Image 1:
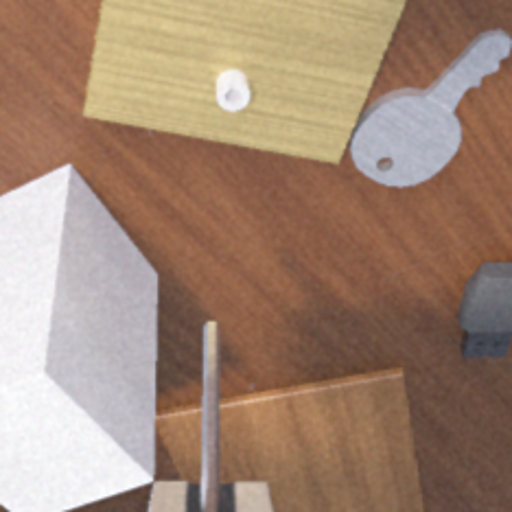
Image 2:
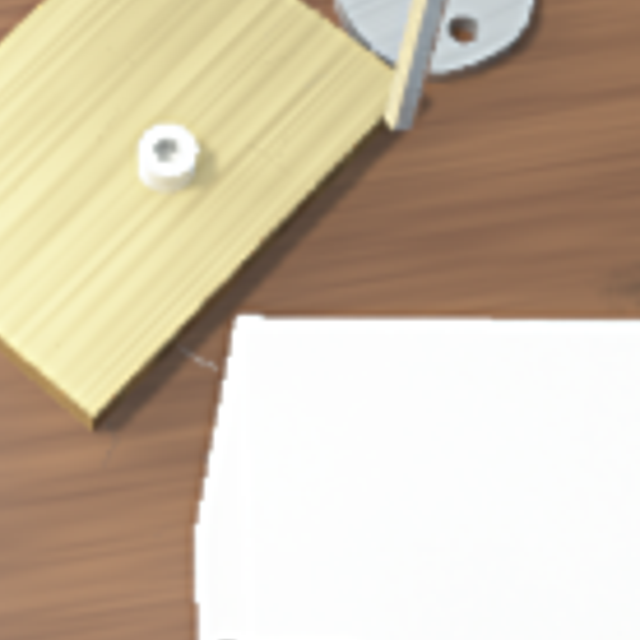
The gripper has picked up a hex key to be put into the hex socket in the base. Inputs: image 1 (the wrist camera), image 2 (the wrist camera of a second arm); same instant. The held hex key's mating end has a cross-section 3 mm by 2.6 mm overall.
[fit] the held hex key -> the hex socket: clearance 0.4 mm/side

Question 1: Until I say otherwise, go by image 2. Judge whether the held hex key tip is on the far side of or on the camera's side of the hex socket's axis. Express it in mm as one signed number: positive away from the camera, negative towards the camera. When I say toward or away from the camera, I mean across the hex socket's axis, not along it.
-12.7

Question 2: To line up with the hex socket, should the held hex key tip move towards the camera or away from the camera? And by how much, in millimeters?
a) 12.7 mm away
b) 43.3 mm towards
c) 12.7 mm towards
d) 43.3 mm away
a

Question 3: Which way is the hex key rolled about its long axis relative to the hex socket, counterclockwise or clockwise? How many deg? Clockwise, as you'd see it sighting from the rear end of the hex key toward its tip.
Can't tell exactly from this view: probably between 18.0° clockwise and 21.0° counterclockwise. I'd look again from closer, or from another side.

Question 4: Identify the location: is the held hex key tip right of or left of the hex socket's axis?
right

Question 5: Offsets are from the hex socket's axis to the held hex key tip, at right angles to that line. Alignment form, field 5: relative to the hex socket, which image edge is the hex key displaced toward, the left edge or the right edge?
Right edge

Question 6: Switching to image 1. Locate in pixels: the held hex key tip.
(211,325)

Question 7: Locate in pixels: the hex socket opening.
(233,96)

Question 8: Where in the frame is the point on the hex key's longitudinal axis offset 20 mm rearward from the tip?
(211,404)

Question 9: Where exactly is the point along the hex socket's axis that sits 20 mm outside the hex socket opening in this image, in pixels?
(237,154)

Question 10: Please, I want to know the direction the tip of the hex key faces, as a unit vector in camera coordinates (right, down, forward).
[0.01, -0.71, 0.71]

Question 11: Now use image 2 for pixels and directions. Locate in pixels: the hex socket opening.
(167,149)

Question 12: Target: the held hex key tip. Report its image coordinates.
(400,117)

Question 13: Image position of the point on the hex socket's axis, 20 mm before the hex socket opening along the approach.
(175,65)

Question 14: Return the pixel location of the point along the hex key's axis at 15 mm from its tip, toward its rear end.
(419,40)

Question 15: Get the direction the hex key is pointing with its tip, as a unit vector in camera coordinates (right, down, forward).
[0.08, 0.39, 0.92]

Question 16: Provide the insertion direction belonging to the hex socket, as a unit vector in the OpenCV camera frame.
[0.05, 0.40, 0.91]

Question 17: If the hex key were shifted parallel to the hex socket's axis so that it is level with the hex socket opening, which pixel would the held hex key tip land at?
(348,284)

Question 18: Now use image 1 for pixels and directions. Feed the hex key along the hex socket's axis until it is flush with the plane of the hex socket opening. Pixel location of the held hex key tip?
(206,196)
